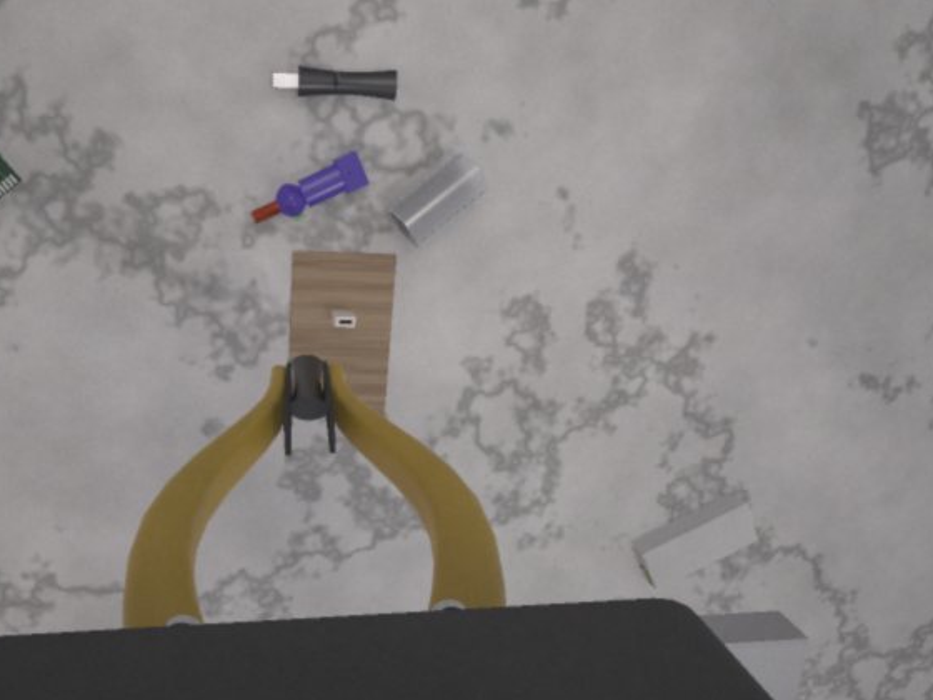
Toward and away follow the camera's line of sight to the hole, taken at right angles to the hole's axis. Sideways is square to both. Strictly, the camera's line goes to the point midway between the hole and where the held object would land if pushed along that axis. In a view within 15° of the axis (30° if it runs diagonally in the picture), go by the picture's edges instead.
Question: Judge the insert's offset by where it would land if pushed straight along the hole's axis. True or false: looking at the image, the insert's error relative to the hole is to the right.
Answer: False
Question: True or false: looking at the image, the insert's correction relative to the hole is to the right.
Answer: True
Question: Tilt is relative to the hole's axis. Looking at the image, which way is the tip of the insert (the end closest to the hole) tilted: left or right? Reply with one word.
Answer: right
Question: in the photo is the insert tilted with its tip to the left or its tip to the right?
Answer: right
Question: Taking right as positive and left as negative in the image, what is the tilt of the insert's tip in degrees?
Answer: 4°
